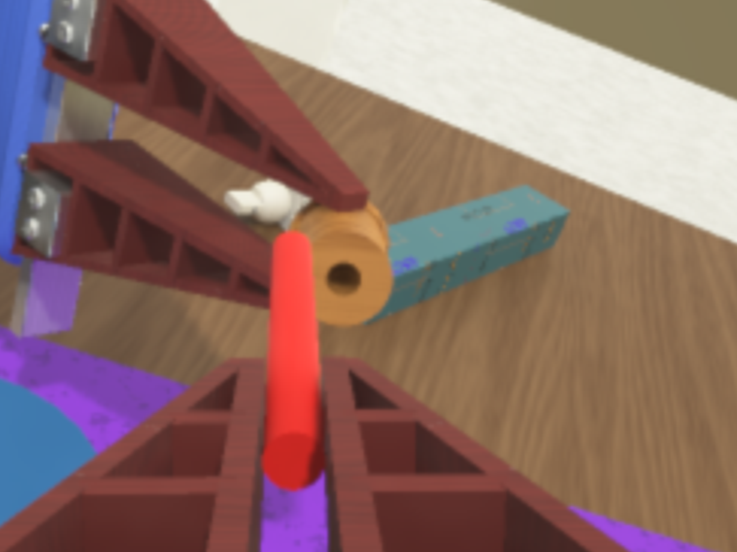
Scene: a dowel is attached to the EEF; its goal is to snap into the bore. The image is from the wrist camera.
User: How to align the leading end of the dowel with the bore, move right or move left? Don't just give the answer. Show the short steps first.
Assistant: Tip at [291, 250], bore at [343, 279]
Gap along the axis ≈ 27.0 mm
Pushed straight in, it lands at [291, 209]
Its miss has a component of 45.8 px left
Scale that way ≈ 5.35 px/mm
Offset = 45.8 / 5.35 = 8.6 mm
=> Right
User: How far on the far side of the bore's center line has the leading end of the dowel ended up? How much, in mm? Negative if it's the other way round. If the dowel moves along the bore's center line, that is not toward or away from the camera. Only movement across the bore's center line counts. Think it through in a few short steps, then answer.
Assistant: Tip at [291, 250], bore at [343, 279]
Gap along the axis ≈ 27.0 mm
Pushed straight in, it lands at [291, 209]
Its miss has a component of 73.9 px towards the camera
Scale that way ≈ 5.15 px/mm
Offset = 73.9 / 5.15 = 14.3 mm
=> -14.3
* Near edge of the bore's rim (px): [342, 262]
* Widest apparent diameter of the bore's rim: 36 px
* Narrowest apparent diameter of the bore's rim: 34 px
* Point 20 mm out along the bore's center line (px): [348, 314]
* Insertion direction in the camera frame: [-0.01, -0.22, 0.97]
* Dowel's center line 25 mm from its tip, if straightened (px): [292, 299]
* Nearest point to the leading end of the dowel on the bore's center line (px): [351, 328]
